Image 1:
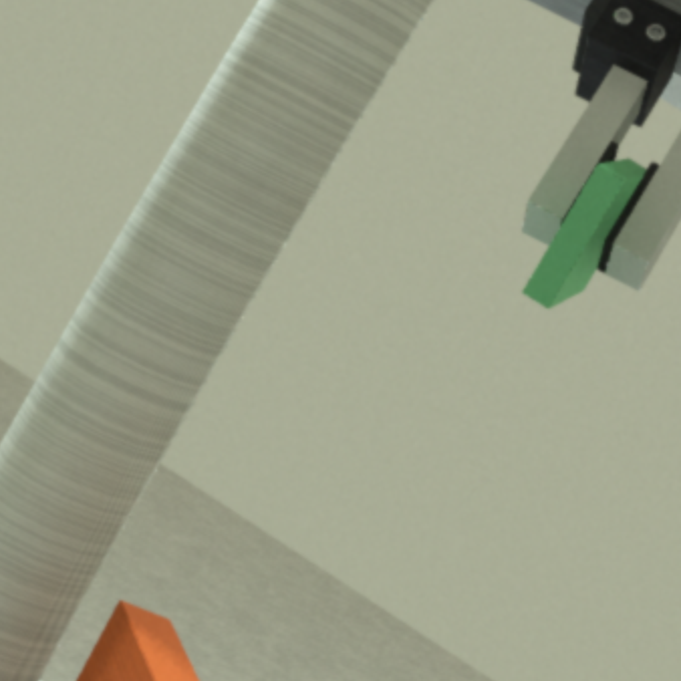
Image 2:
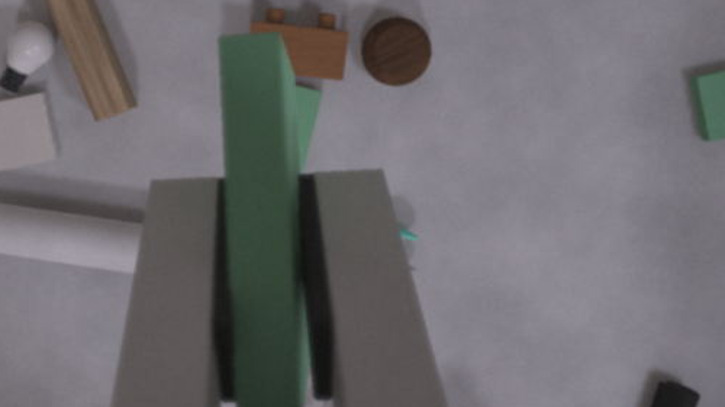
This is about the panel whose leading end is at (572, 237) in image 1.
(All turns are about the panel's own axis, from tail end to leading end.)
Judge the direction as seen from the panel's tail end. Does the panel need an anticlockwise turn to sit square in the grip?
No

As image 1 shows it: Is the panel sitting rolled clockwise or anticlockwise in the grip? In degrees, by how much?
Clockwise, 4.8°
